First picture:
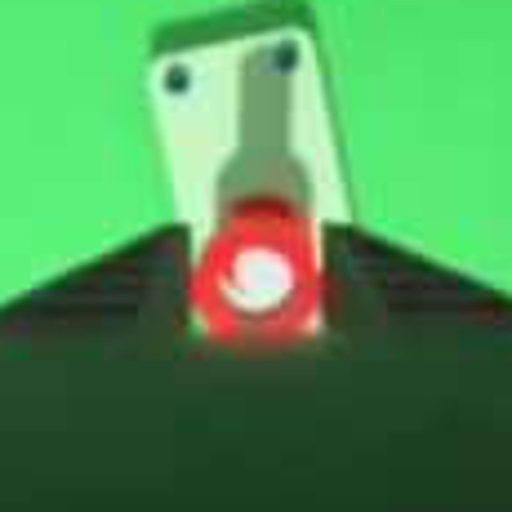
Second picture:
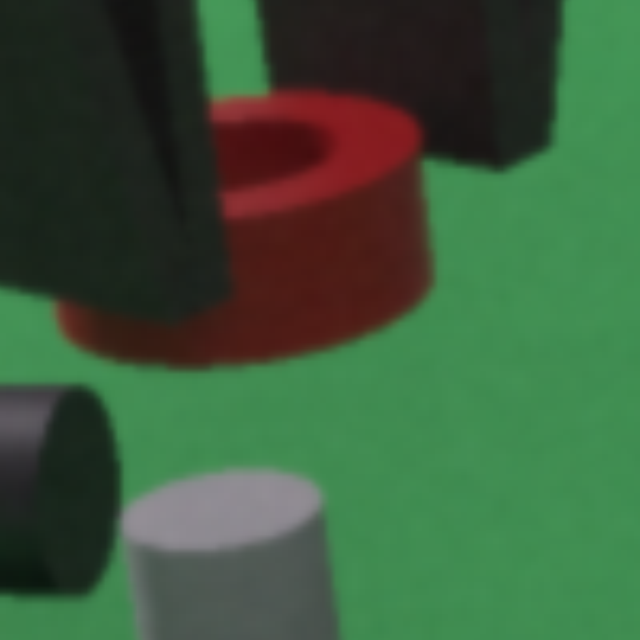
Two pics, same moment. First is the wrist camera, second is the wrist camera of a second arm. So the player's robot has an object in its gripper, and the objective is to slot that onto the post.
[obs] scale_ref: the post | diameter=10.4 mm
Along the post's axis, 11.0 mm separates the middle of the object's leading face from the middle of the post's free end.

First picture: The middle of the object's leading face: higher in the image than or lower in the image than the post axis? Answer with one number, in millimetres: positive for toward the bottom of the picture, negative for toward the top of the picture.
-2.1
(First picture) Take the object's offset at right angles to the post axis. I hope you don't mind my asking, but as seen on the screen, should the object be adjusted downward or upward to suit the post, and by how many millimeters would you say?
Downward, 2.1 mm
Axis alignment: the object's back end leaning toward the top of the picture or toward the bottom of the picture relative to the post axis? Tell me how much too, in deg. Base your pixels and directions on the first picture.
0 degrees
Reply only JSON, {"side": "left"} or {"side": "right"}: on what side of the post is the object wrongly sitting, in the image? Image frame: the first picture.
{"side": "left"}
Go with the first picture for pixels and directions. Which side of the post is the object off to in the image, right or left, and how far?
Left, 1.8 mm
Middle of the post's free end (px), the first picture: [266, 271]
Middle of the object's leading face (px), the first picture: [256, 274]
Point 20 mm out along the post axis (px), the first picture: [269, 303]
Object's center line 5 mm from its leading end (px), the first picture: [256, 282]
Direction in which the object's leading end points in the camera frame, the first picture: [-0.02, -0.14, 0.99]
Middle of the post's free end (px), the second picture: [221, 509]
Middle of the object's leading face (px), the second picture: [247, 301]
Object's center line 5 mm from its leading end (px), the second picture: [233, 206]
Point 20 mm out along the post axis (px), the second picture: [166, 135]
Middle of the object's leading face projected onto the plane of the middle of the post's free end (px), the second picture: [275, 504]
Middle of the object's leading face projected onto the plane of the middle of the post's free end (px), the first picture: [255, 259]
